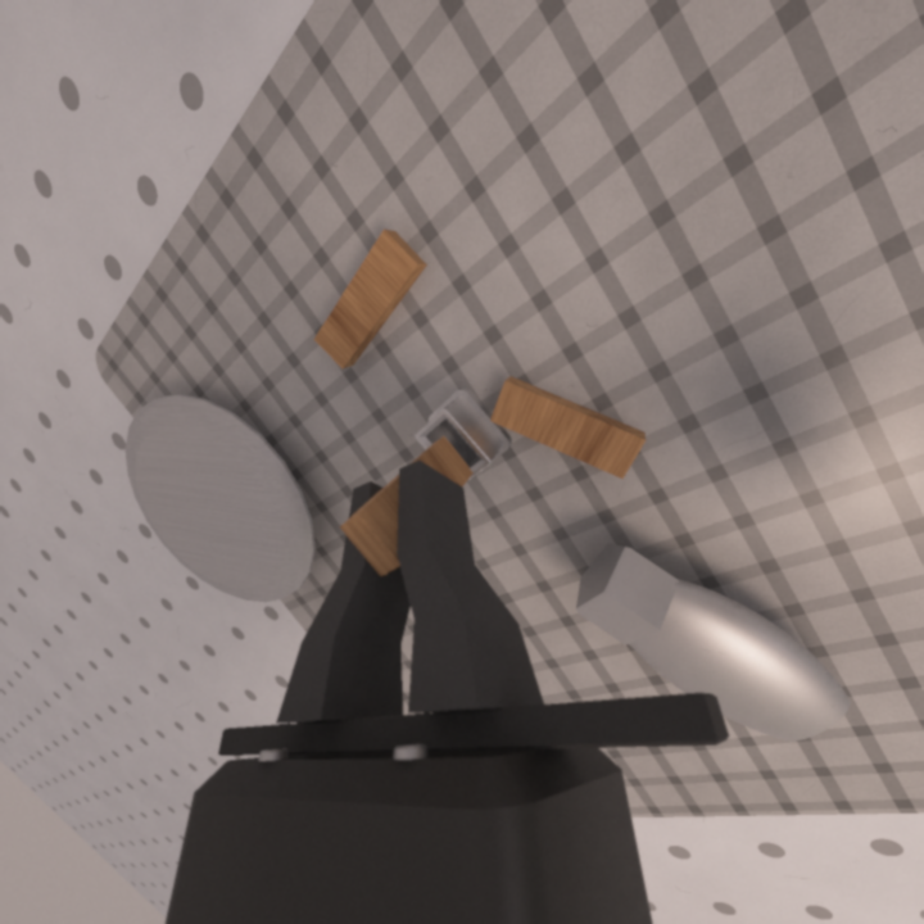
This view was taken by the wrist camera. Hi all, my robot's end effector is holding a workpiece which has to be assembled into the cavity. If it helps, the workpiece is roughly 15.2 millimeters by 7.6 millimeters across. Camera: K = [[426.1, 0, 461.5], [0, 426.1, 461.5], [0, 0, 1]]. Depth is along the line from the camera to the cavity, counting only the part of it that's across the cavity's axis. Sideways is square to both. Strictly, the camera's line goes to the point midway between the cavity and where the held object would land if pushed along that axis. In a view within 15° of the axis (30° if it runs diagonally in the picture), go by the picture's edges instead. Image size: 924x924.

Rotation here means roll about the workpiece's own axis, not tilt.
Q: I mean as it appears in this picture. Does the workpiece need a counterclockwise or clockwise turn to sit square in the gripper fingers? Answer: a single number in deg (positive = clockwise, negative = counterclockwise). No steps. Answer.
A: 11
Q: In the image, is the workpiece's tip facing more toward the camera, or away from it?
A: away
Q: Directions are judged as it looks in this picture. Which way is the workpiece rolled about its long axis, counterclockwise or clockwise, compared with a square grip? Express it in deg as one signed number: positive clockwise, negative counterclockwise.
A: -11
